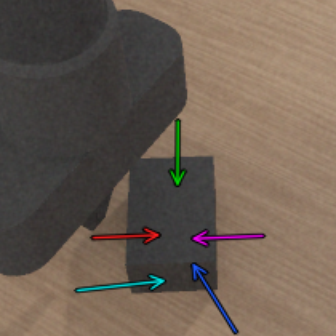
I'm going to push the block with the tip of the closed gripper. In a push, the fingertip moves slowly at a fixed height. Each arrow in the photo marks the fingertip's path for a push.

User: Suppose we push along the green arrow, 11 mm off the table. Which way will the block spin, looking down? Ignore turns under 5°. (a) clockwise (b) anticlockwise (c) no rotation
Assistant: c

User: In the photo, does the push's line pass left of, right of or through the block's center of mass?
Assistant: Through it

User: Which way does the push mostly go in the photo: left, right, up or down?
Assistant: down
